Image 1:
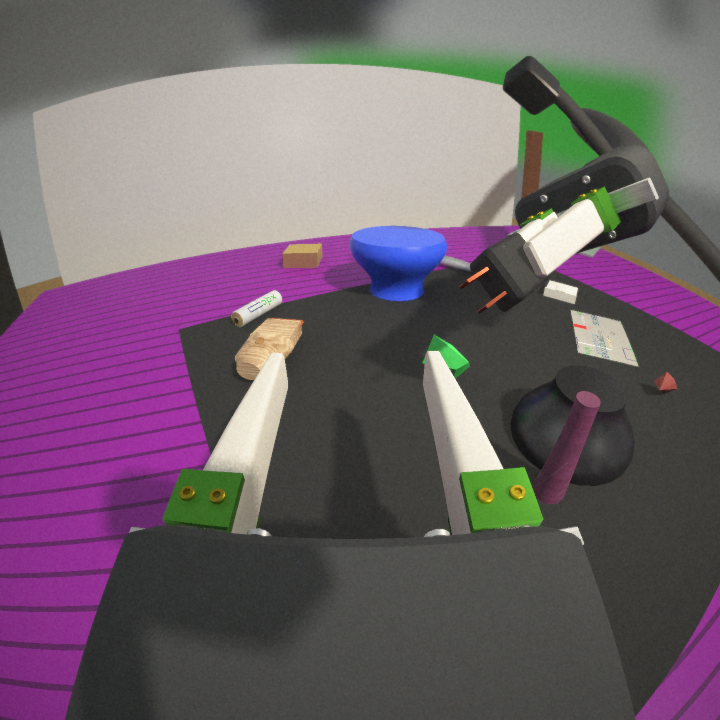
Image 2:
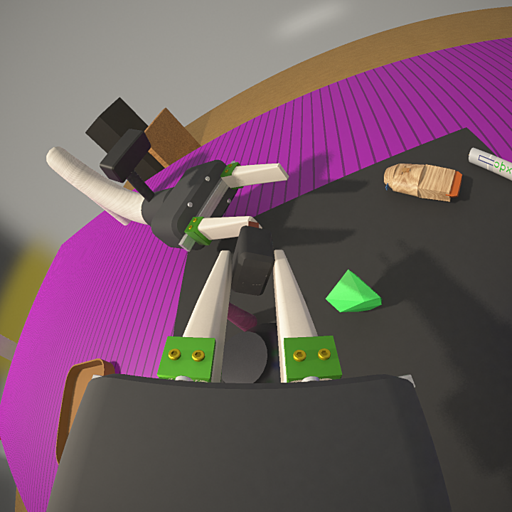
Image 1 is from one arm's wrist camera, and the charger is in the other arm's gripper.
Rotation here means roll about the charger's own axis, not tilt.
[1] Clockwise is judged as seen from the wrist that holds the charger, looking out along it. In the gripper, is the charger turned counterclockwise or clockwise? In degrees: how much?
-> clockwise, 15.6 deg
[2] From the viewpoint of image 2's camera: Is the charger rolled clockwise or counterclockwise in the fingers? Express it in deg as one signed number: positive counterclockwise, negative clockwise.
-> -15.6
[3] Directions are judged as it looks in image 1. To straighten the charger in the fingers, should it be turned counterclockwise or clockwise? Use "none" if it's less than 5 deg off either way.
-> clockwise
